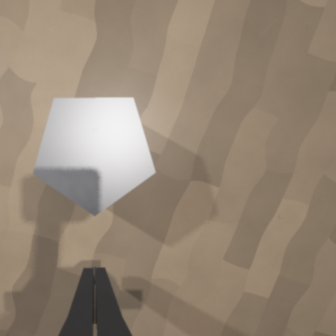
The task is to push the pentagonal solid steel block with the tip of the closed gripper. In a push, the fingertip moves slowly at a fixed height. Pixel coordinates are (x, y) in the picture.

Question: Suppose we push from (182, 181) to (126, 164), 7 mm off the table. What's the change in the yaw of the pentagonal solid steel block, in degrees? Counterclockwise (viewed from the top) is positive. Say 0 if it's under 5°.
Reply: 0
